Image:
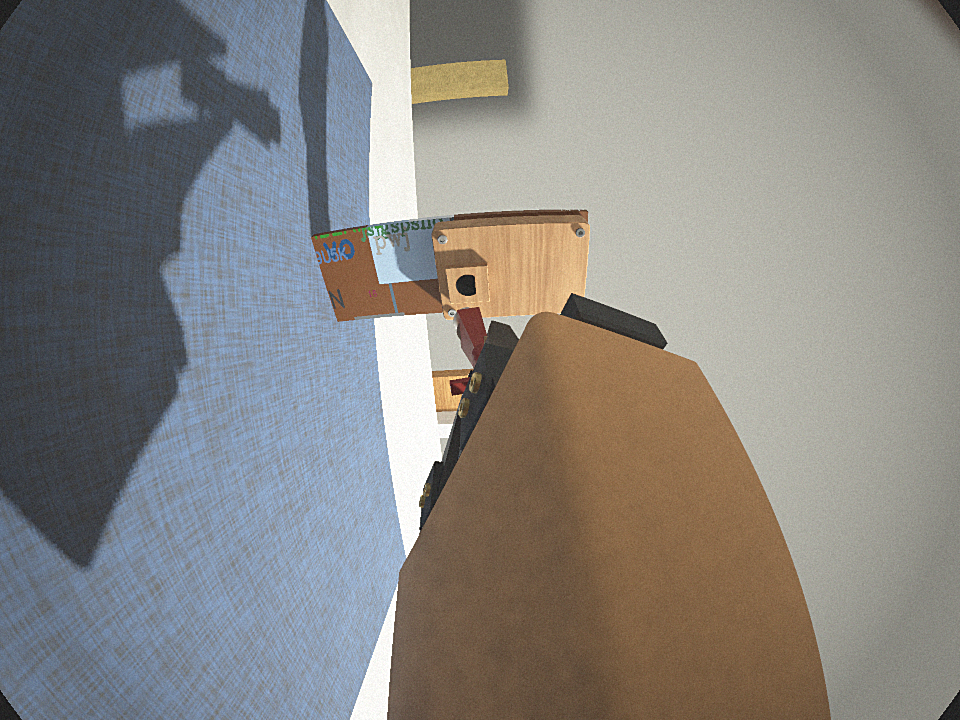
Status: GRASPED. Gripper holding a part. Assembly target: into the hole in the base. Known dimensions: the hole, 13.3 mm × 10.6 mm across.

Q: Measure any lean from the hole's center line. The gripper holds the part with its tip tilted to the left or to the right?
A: The tip is tilted to the left.
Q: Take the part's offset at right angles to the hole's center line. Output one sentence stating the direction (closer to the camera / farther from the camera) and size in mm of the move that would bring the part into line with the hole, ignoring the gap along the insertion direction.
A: Move it 2 mm closer to the camera.
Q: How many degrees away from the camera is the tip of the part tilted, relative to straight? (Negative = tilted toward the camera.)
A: 13°
